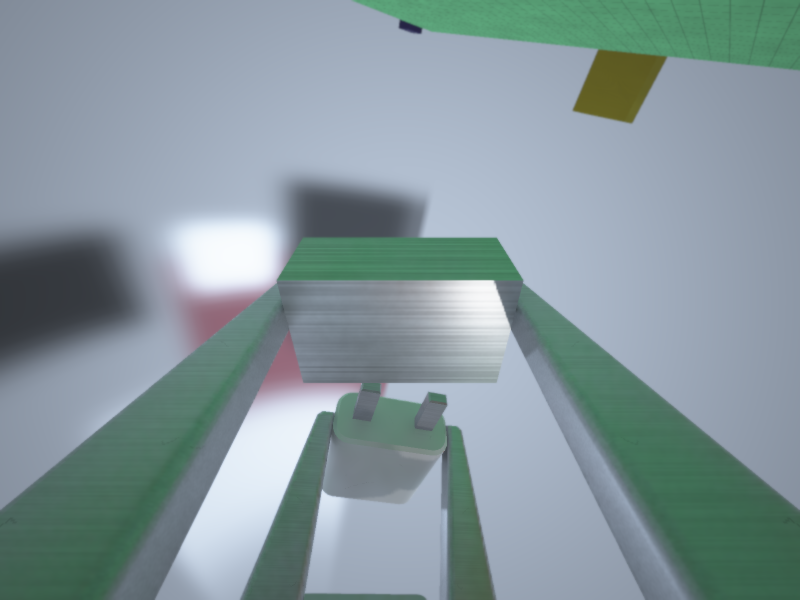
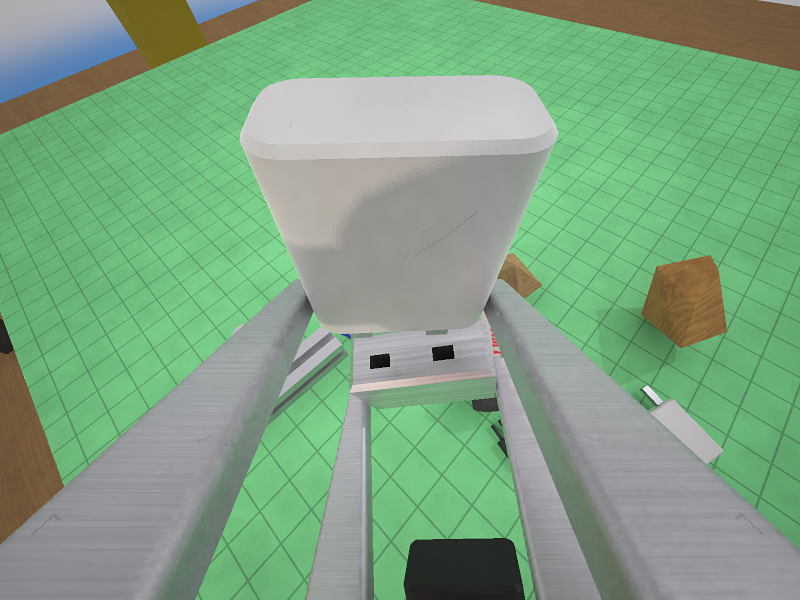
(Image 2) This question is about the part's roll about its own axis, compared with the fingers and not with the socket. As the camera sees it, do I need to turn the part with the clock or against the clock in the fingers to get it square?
with

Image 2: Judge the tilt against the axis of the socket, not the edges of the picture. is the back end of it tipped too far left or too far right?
right

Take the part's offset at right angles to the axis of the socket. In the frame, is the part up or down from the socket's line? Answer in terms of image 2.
It's up from the line in the frame.

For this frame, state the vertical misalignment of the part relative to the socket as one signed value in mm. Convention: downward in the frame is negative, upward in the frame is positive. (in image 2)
+3 mm

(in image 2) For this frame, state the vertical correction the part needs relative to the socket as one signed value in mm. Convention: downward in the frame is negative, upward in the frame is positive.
-3 mm

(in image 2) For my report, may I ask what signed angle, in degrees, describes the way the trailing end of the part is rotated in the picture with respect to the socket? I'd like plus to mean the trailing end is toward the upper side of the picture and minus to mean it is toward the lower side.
+4°

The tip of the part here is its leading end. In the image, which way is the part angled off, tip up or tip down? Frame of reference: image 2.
Tip down

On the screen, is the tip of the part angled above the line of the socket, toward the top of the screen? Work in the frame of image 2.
No
